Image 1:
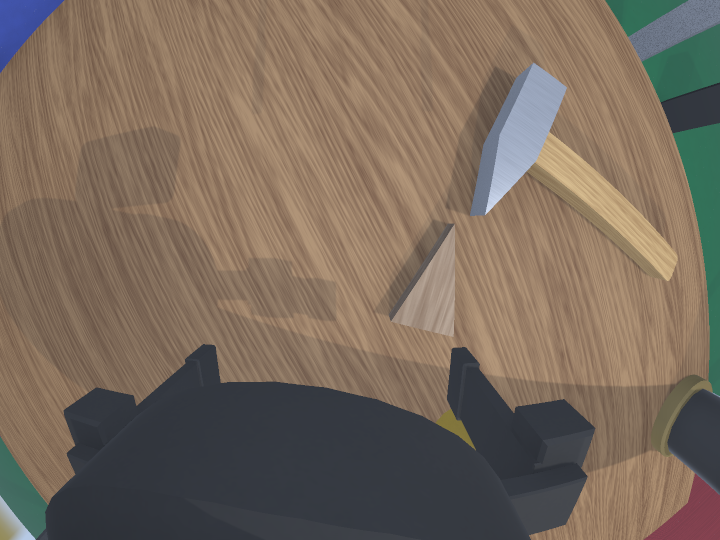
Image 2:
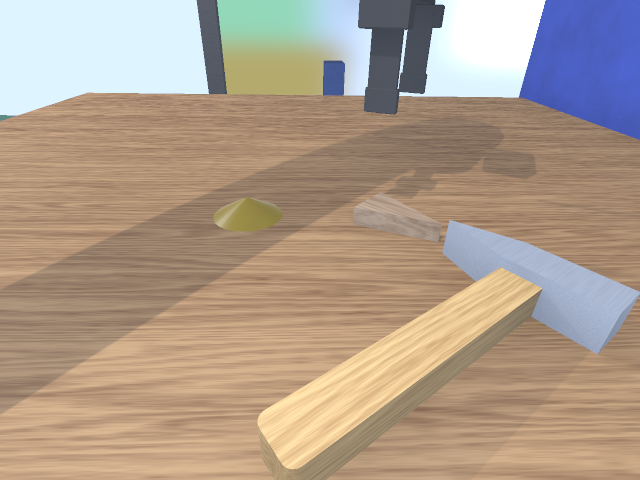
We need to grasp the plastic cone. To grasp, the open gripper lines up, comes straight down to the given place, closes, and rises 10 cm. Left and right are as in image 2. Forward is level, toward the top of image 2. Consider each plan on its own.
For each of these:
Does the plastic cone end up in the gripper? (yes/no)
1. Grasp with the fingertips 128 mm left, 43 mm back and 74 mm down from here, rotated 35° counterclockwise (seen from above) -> no
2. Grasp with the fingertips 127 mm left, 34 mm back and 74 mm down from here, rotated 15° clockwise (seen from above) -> no
